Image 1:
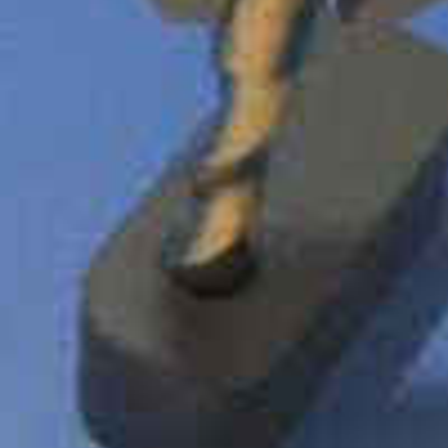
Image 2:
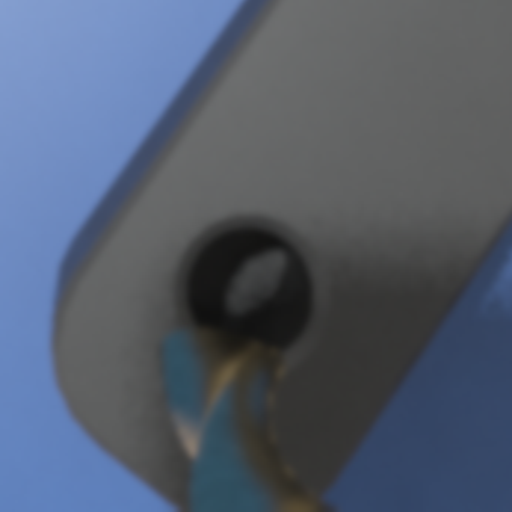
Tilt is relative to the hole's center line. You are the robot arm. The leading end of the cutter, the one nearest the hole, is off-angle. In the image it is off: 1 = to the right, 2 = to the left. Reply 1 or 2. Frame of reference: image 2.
2

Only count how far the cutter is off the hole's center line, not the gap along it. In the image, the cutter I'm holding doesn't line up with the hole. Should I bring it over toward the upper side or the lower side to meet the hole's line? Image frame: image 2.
upper

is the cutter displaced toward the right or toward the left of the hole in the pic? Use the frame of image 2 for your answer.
toward the left

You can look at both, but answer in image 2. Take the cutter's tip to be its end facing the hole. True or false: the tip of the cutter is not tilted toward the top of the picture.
False
